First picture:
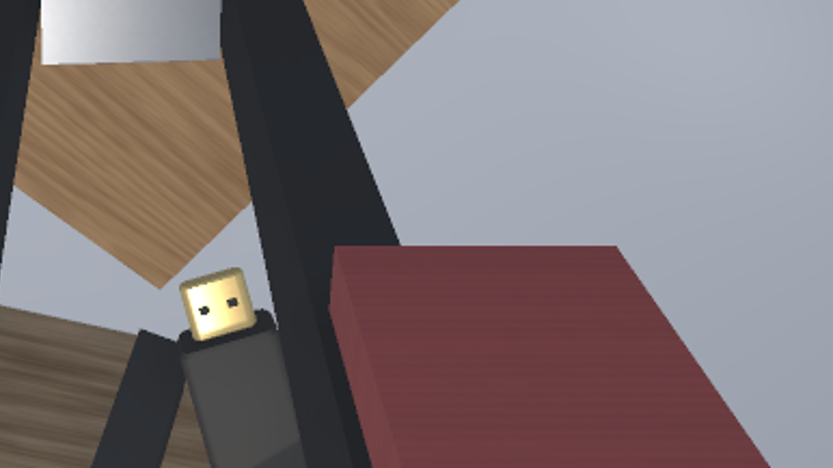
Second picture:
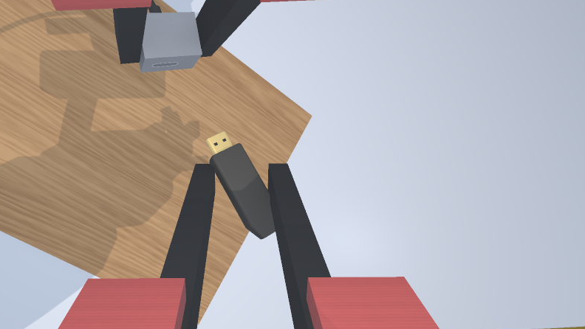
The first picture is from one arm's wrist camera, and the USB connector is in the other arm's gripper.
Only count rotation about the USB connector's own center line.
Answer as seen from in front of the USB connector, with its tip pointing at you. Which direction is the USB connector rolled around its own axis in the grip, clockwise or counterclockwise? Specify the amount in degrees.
16° counterclockwise
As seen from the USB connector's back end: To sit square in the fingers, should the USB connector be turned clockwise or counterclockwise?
Counterclockwise
